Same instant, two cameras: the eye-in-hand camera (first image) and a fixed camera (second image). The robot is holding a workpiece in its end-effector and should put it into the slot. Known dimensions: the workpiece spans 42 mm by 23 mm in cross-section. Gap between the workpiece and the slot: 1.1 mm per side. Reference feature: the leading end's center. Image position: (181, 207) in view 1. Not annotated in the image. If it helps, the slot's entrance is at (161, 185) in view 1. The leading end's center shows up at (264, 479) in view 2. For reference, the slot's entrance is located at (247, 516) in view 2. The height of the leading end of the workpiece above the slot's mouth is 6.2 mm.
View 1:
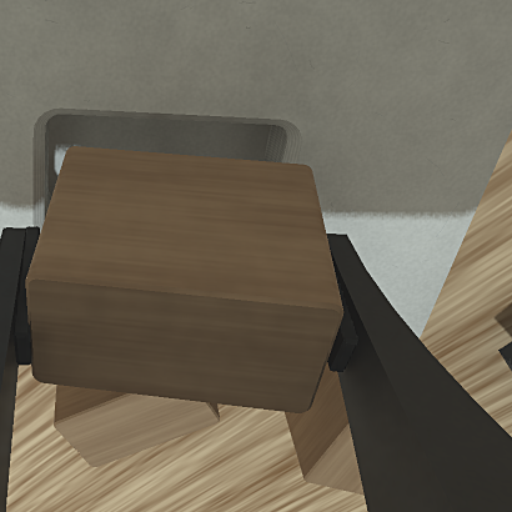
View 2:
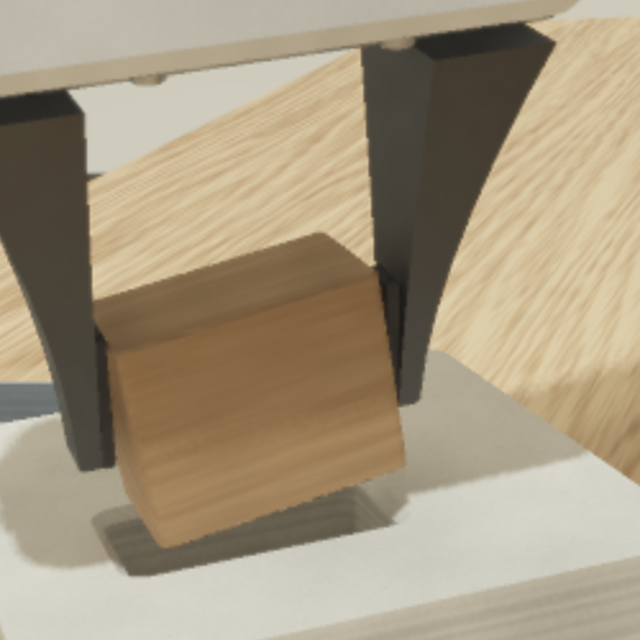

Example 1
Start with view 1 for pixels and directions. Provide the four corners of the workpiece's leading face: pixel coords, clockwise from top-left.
(68, 146), (310, 165), (285, 263), (70, 243)
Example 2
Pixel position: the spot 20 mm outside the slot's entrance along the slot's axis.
(171, 247)
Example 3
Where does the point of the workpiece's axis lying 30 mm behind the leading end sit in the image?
(175, 329)
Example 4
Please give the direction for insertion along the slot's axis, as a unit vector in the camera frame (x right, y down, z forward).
[0.02, -0.55, 0.83]
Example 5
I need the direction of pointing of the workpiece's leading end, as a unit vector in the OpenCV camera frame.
[0.14, -0.61, 0.78]
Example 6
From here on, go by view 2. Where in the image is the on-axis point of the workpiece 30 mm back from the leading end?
(229, 311)
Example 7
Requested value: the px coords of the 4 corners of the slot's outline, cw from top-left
(99, 515), (349, 465), (403, 518), (132, 574)
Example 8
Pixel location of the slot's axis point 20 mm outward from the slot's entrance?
(236, 401)
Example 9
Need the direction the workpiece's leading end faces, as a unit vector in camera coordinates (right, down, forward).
[0.19, 0.86, 0.47]
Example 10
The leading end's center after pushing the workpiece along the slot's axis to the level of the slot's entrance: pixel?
(267, 514)
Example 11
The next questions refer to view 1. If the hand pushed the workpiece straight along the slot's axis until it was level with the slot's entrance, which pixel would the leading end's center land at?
(178, 189)
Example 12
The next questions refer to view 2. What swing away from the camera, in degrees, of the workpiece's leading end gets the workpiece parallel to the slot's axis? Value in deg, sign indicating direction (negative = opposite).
-7
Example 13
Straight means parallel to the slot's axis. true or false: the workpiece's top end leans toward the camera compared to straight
true
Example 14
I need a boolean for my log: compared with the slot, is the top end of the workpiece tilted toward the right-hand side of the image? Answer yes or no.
no
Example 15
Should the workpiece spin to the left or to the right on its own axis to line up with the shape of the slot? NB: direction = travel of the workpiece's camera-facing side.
left
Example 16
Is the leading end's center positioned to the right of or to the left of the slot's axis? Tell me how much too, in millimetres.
right, 3 mm
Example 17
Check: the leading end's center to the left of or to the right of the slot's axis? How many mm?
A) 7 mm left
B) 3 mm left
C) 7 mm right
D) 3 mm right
D
